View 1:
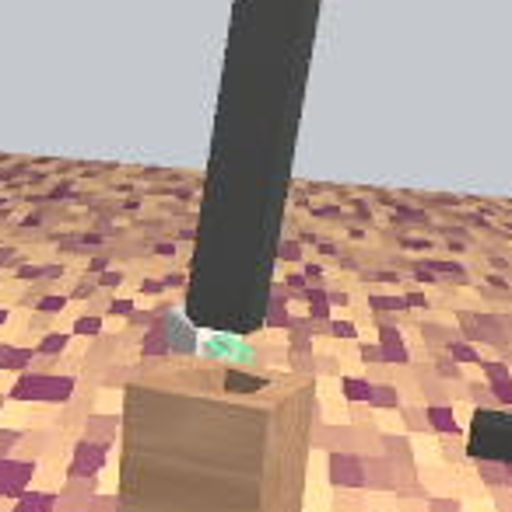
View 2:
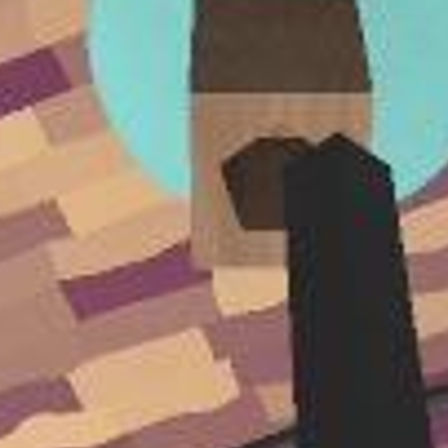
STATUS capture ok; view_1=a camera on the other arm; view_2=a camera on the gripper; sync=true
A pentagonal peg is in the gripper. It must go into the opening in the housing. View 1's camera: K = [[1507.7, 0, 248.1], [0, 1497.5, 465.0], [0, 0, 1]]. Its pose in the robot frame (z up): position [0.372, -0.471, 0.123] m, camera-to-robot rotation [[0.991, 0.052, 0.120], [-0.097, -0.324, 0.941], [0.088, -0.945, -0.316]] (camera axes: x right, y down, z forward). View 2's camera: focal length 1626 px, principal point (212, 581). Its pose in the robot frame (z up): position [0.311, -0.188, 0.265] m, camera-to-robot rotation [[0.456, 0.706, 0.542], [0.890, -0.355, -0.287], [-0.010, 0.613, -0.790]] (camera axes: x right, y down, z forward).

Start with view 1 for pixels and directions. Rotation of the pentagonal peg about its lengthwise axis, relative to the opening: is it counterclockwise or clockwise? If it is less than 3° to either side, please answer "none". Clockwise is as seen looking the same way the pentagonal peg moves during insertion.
none
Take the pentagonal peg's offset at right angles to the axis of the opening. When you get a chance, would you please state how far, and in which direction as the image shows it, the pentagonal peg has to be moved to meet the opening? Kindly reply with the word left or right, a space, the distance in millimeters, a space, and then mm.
right 1 mm
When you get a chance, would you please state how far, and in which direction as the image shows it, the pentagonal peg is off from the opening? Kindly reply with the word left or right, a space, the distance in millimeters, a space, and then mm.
left 1 mm
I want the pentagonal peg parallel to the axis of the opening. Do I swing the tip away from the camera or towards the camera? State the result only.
Towards
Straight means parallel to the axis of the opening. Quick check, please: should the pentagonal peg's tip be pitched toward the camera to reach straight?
Yes
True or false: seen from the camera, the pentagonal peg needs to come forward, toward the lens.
True
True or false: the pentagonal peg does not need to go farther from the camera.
True
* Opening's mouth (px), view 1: (223, 380)
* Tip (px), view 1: (222, 322)
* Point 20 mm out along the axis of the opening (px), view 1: (233, 264)
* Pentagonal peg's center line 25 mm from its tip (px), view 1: (246, 180)
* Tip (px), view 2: (335, 182)
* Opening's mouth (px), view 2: (279, 183)
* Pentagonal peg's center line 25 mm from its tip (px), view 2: (346, 285)
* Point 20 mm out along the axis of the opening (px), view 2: (283, 249)
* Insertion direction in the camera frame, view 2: [0.01, -0.61, 0.79]
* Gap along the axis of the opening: 0.008 m
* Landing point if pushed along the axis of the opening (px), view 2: (332, 157)
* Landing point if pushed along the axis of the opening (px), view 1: (219, 367)
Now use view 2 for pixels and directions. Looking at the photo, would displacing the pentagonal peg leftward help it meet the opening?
Yes
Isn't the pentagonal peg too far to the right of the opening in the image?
Yes
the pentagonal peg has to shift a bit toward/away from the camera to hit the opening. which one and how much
away, 3 mm
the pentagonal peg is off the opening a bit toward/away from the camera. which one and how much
toward, 3 mm
